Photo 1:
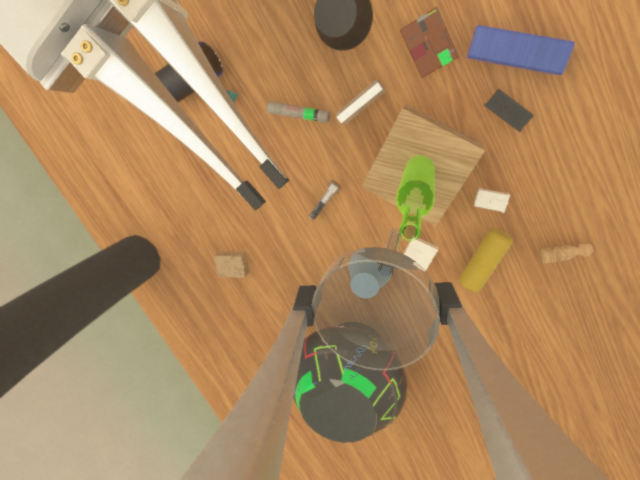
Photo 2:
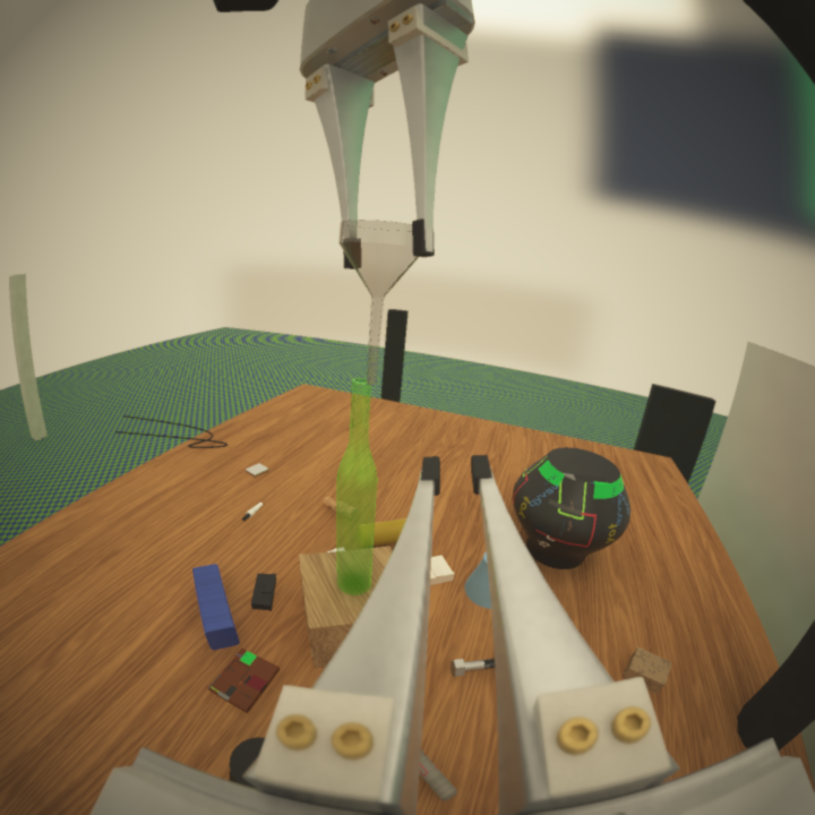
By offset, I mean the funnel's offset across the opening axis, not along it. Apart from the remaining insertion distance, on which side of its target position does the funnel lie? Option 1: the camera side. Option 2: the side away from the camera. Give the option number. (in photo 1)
2

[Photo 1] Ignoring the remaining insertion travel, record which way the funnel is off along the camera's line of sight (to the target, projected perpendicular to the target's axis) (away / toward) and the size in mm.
Away, 1.7 mm

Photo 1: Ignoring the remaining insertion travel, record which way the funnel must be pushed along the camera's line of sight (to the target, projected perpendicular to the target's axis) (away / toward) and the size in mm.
Toward, 1.7 mm

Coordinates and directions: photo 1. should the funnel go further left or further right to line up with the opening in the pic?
further right

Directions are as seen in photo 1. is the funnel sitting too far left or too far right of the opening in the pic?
too far left

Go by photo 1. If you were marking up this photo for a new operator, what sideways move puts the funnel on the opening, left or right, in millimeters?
Right, 6.8 mm
